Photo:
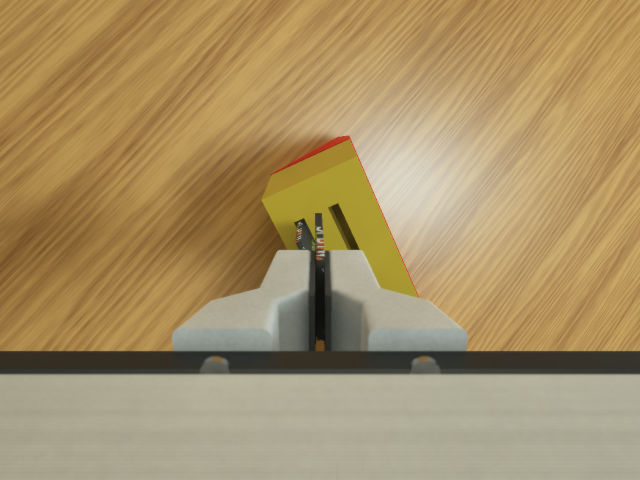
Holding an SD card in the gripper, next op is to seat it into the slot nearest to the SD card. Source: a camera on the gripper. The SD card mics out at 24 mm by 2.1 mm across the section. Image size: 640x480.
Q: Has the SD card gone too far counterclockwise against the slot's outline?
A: No
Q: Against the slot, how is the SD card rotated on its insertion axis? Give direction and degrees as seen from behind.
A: Clockwise 25°
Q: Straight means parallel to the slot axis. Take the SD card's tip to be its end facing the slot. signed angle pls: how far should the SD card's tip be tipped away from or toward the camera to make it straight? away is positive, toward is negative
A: +3°
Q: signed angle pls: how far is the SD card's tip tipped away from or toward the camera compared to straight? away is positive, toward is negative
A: -3°
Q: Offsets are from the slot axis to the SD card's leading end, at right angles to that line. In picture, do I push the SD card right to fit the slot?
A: Yes
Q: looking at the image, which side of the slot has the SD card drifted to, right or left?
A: left
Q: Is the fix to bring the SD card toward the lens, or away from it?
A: Away from the lens, 7.8 mm.
